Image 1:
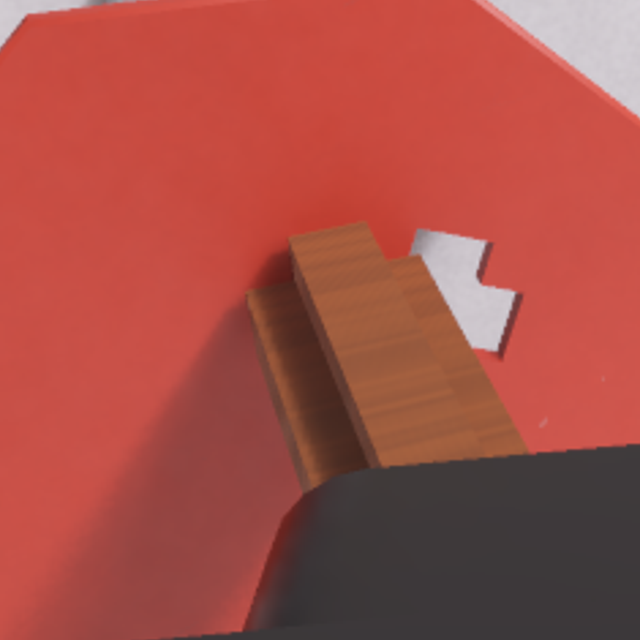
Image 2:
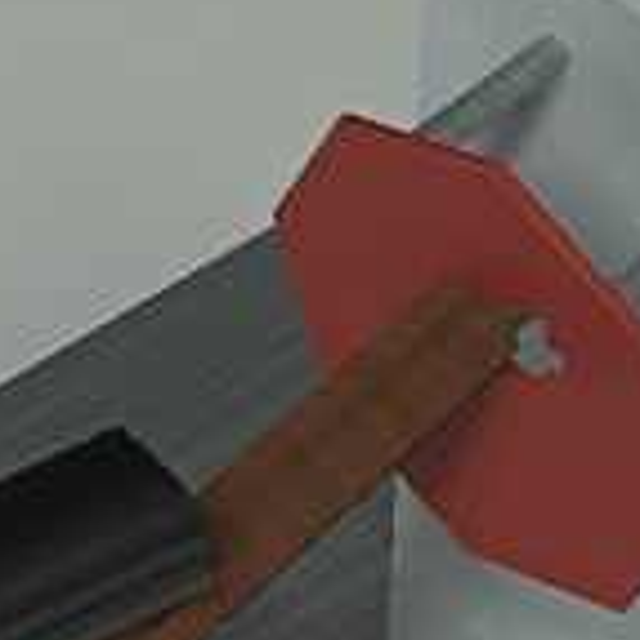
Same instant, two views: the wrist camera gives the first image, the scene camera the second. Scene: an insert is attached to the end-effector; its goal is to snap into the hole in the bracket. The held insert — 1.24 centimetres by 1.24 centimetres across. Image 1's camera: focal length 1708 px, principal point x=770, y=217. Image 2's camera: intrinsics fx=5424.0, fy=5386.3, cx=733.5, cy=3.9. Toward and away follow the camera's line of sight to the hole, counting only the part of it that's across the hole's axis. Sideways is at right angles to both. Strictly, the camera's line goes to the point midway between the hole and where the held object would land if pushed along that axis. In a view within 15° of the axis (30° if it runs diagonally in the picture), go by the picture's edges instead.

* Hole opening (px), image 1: x=431, y=313
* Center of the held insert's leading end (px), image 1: x=339, y=305
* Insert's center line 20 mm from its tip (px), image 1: x=402, y=450
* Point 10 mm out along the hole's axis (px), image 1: x=458, y=375
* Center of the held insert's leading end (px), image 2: x=476, y=319
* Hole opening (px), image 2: x=523, y=346
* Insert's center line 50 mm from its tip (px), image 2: x=189, y=576
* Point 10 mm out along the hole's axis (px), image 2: x=463, y=392
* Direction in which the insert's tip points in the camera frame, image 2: [0.61, -0.55, 0.57]
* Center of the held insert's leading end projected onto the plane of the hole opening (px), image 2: x=479, y=316
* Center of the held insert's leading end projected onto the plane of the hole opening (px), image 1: x=338, y=301

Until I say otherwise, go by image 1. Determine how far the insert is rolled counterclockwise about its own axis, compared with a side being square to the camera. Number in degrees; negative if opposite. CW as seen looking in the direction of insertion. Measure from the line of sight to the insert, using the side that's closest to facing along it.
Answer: -12

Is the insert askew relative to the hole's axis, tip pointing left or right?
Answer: Left

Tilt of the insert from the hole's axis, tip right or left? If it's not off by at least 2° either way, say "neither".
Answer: Left

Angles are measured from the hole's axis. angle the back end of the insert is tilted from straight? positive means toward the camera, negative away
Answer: -3°

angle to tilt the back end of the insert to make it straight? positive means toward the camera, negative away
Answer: +3°

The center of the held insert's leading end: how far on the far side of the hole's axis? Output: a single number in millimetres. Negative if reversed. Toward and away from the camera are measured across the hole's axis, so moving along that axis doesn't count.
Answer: -3.6

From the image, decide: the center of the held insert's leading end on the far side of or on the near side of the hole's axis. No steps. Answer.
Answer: Near side

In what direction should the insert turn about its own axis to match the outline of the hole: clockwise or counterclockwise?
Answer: Clockwise

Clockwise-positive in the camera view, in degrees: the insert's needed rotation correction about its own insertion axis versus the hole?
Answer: 23°
